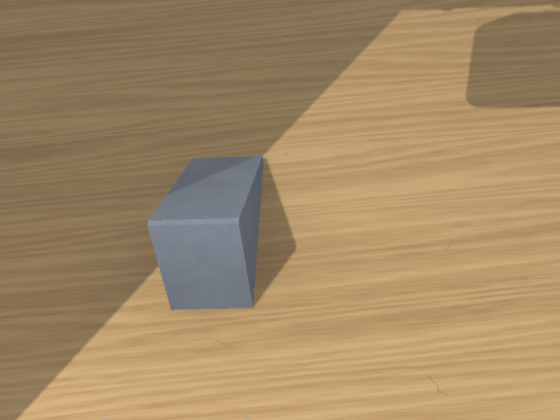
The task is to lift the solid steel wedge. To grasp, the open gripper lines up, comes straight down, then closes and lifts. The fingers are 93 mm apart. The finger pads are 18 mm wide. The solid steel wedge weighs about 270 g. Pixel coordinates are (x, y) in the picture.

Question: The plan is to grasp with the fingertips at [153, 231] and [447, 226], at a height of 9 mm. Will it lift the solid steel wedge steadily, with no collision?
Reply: Yes
